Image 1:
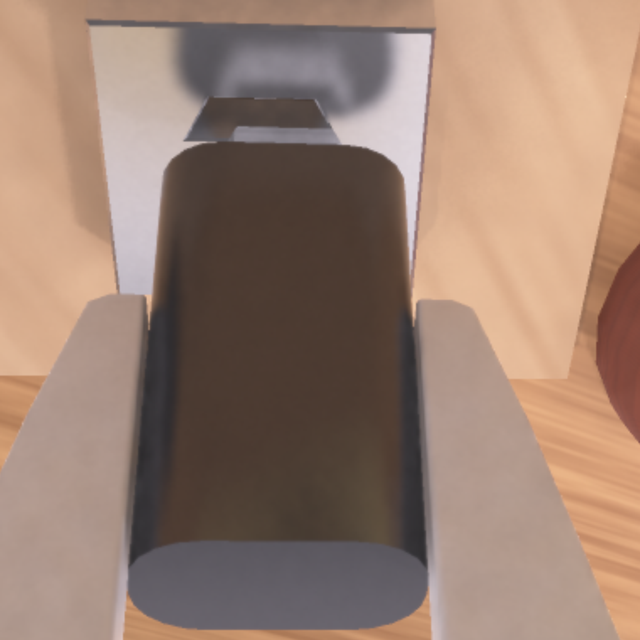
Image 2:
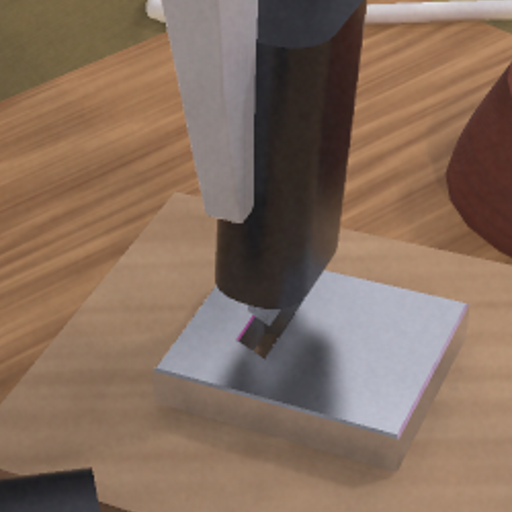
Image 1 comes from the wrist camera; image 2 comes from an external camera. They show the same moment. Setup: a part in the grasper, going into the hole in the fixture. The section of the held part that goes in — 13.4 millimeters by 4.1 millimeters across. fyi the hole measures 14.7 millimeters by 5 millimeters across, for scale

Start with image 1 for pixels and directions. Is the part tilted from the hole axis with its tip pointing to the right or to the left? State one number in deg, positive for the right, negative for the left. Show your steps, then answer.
Tip at [284, 142]
30 mm back along its center line: [281, 392]
If it were straight, that would be at [282, 375]
The difference has a component of 0.5 px to the left
At about 11.85 px/mm, that's 0.5 / 11.85 = 0.0 mm
Its tail end leans asin(0.0 / 30) = 0° that way
=> 0
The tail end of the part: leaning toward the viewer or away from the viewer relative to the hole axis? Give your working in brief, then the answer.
Tip at [284, 142]
30 mm back along its center line: [281, 392]
If it were straight, that would be at [282, 375]
The difference has a component of 16.9 px away from the viewer
At about 7.75 px/mm, that's 16.9 / 7.75 = 2.2 mm
Its tail end leans asin(2.2 / 30) = 4° that way, so its tip points toward the viewer
=> away
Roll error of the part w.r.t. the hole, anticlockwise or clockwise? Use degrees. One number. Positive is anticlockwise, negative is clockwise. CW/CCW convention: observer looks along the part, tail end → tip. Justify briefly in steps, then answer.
Across its tip, its midline runs from [221, 140] to [348, 144]
Matched to the hole, that would run from [221, 141] to [348, 143]
So it's rolled about 1° clockwise
=> -1
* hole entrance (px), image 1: [262, 120]
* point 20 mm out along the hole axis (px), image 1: [258, 264]
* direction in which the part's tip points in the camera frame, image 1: [-0.04, -0.81, 0.59]
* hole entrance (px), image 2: [267, 324]
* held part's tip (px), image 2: [273, 298]
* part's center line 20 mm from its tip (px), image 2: [283, 187]
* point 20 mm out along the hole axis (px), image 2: [267, 211]
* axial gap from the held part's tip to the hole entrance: 3.2 mm
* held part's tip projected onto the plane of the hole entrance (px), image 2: [273, 315]
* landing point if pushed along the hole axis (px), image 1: [285, 121]
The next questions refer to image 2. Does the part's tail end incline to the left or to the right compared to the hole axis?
right
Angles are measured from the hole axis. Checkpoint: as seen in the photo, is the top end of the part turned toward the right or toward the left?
right
